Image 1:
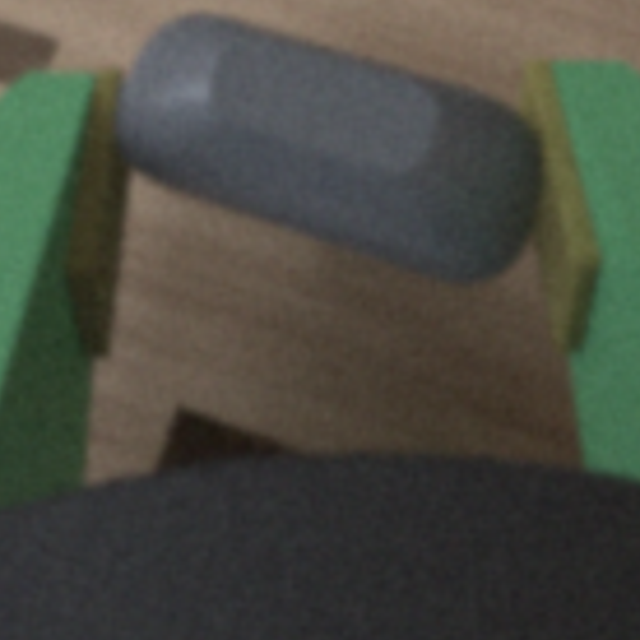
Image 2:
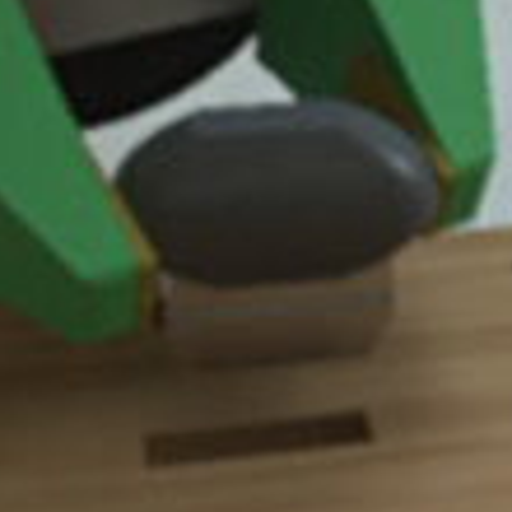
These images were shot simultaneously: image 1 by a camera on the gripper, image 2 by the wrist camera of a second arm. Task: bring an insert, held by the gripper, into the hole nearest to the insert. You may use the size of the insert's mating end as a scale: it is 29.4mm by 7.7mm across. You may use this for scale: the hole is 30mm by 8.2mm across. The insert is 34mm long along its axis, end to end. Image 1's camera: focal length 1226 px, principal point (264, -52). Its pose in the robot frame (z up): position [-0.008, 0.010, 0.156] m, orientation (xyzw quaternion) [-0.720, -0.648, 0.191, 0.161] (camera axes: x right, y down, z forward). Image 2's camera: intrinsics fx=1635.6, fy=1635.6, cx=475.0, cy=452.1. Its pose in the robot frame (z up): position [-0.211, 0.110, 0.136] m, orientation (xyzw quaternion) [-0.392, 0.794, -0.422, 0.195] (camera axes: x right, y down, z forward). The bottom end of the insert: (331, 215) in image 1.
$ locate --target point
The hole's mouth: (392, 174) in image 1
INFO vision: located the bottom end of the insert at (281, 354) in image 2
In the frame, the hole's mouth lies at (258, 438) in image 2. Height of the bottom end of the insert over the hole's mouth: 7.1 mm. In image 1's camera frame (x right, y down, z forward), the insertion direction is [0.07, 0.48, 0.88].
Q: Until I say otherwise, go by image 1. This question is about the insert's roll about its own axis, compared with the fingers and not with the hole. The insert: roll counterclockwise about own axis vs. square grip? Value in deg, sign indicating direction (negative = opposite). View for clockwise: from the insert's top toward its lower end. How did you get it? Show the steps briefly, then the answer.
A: Across its lower end, its midline runs from (236, 184) to (429, 247)
Square in the fingers, that would run from (230, 218) to (433, 212)
So it's rolled about 20° clockwise
Answer: -20
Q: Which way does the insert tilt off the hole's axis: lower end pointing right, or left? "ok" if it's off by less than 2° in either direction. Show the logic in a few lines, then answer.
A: Lower end at (331, 215)
30 mm back along its center line: (323, 119)
If it were straight, that would be at (325, 120)
The difference has a component of 1.7 px left
At about 11.07 px/mm, that's 1.7 / 11.07 = 0.2 mm
Its top leans asin(0.2 / 30) = 0° that way
Answer: ok
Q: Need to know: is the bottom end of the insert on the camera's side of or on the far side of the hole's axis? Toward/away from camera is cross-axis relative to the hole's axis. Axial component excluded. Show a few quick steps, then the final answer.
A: Image 1: lower end at (331, 215), hole at (392, 174)
Image 2: lower end at (281, 354), hole at (258, 438)
Let g be the gap along the axis, d the offset away from image 1's camera, and s the offset to the right in image 1
s ≈ -7.0 mm
In image 1 it looks -5.2 mm out along the axis: 0.31 g + 0.95 d + 0.07 s = -5.2
In image 2 it looks 11.2 mm out along the axis: 0.83 g - 0.52 d - 0.21 s = 11.2
Solving: g = 7.2 mm, d = -7.3 mm
Answer: camera's side
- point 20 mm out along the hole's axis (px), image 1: (397, 113)
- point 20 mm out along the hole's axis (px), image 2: (250, 306)
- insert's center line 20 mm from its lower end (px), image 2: (275, 220)
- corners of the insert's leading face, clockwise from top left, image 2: (194, 351), (360, 335), (368, 357), (198, 374)
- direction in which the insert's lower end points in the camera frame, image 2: [-0.03, 0.82, 0.57]
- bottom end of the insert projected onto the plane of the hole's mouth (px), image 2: (284, 398)
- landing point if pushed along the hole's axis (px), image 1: (332, 233)
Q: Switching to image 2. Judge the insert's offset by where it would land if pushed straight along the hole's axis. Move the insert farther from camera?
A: No
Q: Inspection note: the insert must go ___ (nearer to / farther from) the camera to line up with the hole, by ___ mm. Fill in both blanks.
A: Nearer to, 9.5 mm
